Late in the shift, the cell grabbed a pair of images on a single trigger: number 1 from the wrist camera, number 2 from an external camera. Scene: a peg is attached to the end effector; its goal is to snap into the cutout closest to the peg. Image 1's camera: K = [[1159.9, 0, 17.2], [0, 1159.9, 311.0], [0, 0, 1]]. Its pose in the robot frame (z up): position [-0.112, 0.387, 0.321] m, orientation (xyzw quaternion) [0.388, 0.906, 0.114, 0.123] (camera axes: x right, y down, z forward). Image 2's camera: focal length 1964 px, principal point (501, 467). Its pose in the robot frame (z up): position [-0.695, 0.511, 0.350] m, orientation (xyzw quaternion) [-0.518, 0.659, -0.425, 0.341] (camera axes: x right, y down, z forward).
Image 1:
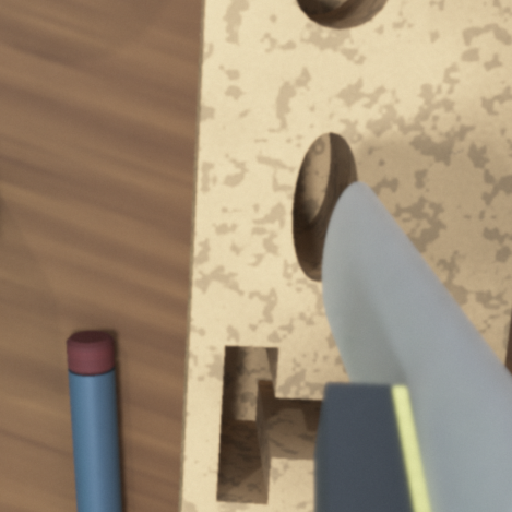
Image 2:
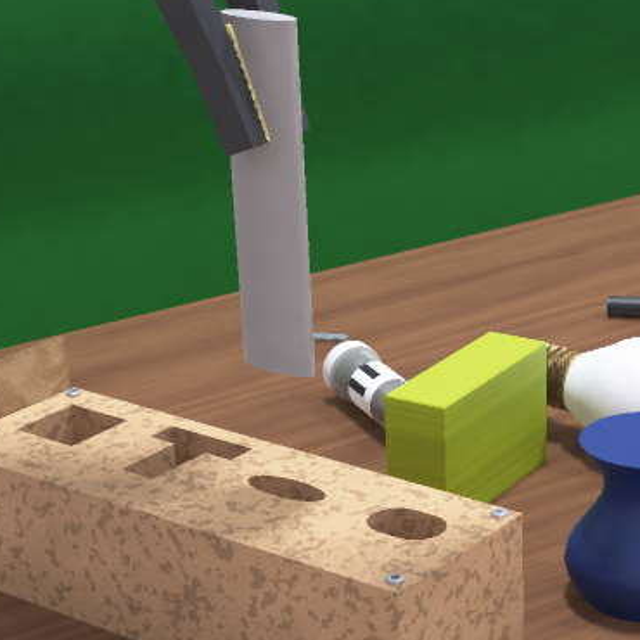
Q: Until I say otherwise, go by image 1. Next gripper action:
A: It's lined up and straight, so push it straight in.
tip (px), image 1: (352, 263)
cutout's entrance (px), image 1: (324, 208)
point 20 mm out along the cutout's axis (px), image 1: (336, 231)
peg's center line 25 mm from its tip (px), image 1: (374, 305)
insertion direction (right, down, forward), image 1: [0.14, -0.30, 0.94]
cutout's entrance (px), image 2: (286, 488)
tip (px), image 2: (279, 367)
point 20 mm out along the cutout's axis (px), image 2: (283, 433)
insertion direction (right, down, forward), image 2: [0.01, 0.91, 0.41]
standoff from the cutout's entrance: 43.4 mm
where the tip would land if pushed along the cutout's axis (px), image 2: (286, 487)
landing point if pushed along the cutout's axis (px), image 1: (324, 208)
